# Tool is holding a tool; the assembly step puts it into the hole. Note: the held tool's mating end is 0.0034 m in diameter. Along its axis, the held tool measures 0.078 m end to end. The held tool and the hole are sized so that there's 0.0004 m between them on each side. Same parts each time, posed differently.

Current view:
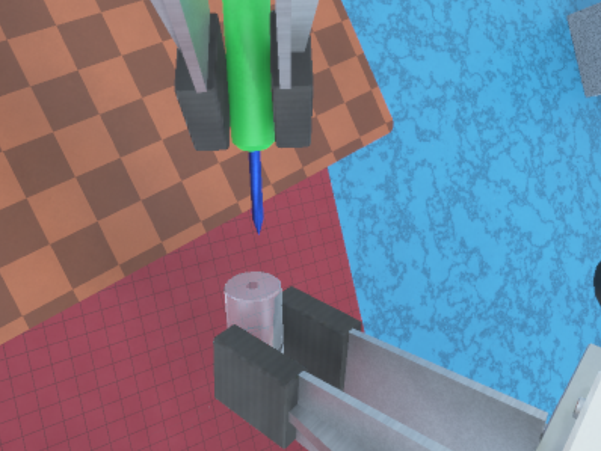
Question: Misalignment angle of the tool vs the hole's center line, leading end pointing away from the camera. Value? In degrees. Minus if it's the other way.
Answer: -1
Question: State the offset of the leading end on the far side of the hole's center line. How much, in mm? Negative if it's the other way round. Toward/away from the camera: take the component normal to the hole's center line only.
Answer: 1.1
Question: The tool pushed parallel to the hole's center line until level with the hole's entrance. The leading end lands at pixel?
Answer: (261, 282)
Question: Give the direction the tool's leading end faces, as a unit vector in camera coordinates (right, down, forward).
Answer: [0.04, 0.95, 0.32]

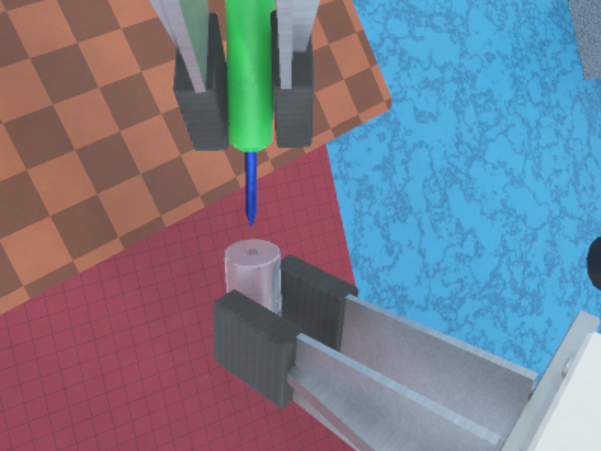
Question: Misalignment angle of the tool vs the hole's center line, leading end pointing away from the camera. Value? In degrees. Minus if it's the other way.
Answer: 5
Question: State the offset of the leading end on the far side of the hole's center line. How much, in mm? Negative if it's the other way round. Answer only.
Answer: 0.0
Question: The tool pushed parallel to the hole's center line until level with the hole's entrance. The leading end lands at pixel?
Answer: (252, 251)
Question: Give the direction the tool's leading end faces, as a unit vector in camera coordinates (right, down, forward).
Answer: [-0.01, 0.90, 0.44]

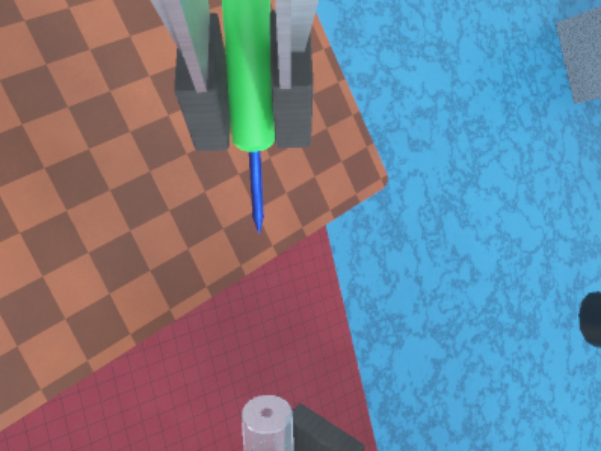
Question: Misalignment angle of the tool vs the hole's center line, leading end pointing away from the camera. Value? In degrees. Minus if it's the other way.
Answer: 0
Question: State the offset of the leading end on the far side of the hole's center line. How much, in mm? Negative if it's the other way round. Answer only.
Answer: 1.6
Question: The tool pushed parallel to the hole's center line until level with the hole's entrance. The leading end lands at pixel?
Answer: (269, 408)
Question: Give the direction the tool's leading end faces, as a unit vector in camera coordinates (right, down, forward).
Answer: [0.05, 0.94, 0.35]

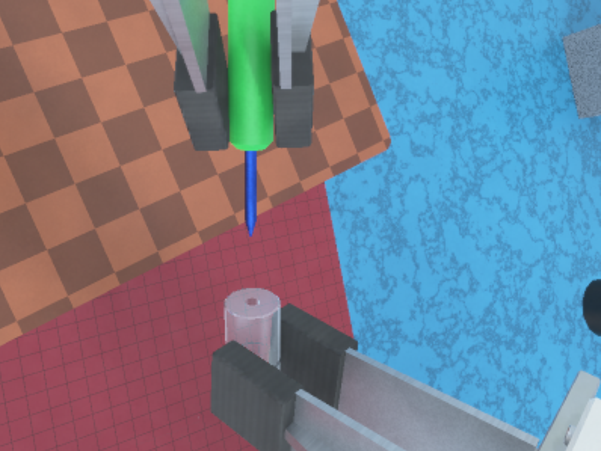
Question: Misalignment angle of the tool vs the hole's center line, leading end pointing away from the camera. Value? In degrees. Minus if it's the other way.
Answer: -3
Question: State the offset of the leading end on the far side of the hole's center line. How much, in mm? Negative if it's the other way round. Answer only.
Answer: -1.6
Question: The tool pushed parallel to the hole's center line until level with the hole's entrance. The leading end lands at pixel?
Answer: (251, 304)
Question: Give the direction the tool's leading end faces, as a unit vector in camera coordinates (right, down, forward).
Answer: [-0.01, 0.96, 0.27]

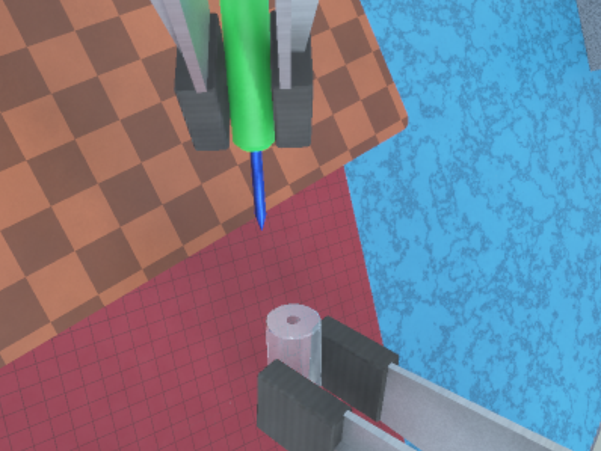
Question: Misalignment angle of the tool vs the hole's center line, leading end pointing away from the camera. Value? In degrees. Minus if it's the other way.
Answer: 0
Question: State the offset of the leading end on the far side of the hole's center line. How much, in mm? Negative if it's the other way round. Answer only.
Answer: 5.3
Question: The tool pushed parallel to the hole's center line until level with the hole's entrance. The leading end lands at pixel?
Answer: (266, 310)
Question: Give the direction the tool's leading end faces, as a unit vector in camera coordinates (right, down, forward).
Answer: [0.06, 0.92, 0.39]

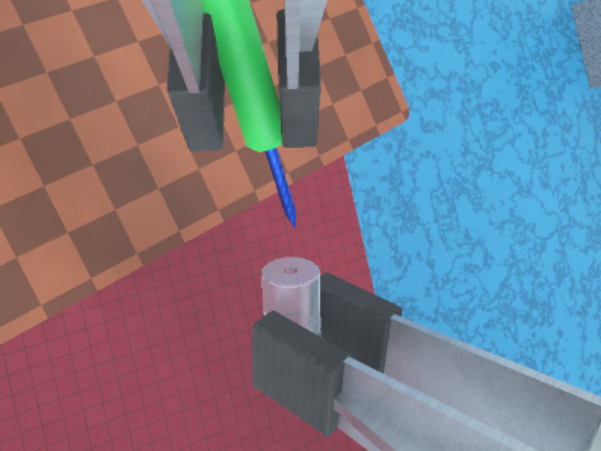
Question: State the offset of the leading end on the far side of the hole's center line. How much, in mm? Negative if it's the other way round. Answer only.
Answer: 4.3
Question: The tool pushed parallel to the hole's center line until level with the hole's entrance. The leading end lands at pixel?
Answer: (296, 263)
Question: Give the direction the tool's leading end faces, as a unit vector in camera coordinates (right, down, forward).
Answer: [0.29, 0.90, 0.33]

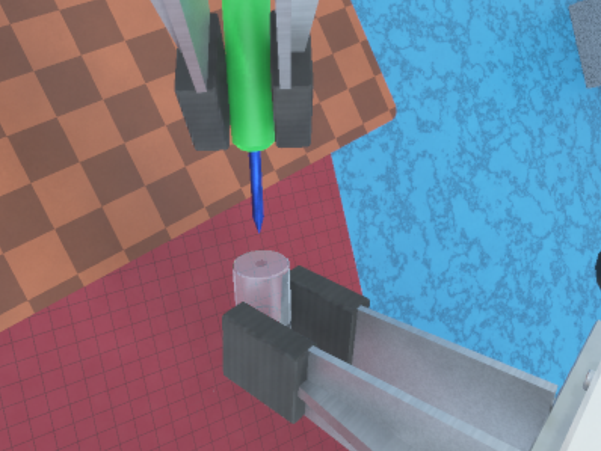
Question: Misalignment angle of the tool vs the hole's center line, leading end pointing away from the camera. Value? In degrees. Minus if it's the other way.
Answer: 0
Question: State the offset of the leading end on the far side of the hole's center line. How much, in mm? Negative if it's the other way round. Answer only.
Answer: 0.0
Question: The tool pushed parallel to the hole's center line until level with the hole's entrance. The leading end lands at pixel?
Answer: (260, 263)
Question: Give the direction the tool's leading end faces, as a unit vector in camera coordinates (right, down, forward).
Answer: [0.05, 0.94, 0.35]
